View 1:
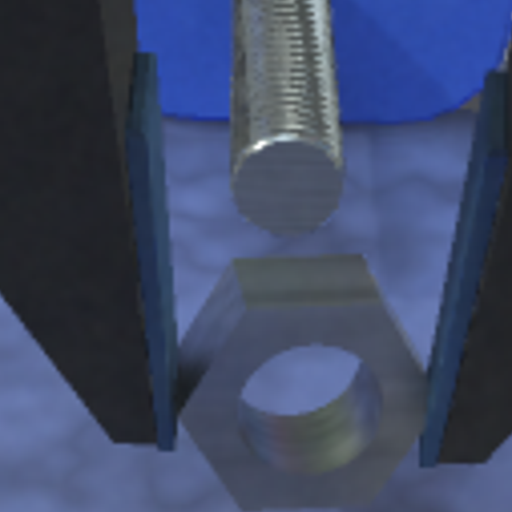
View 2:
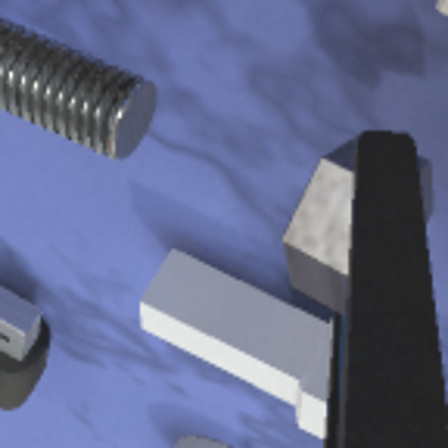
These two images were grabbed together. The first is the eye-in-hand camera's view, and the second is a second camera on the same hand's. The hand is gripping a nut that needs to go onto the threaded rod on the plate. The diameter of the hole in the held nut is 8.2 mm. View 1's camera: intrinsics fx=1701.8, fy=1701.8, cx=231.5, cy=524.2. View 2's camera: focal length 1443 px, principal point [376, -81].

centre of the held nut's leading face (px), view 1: [292, 354]
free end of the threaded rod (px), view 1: [287, 188]
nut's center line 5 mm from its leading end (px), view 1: [305, 395]
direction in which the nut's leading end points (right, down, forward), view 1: [-0.11, -0.55, 0.83]
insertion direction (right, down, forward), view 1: [0.01, -0.66, 0.75]
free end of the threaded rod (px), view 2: [136, 121]
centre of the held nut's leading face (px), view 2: [327, 205]
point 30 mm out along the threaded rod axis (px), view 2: [443, 256]
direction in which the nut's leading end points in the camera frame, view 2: [-0.84, -0.35, 0.42]
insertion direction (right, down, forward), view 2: [-0.91, -0.34, 0.25]
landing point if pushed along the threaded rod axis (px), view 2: [136, 122]
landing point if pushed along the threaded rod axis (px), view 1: [286, 188]
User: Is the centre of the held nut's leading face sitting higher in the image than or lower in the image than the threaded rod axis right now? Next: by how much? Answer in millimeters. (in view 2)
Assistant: 0.0 mm
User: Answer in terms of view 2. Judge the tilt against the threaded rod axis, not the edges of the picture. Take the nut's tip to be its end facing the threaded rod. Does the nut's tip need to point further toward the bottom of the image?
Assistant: Yes
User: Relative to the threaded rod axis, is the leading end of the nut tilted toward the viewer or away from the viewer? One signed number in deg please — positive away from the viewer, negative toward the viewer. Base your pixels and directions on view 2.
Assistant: 9.6
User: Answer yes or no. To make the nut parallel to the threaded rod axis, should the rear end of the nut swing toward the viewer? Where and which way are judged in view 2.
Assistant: no
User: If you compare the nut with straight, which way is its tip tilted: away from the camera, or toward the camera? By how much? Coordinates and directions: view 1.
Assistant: Away from the camera, 7.3 degrees
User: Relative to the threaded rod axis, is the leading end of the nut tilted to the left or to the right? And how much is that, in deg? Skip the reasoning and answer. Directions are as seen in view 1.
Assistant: 7.3 deg left
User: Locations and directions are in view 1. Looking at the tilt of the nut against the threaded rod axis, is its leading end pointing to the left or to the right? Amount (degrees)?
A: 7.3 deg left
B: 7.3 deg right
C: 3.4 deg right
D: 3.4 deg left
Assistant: A
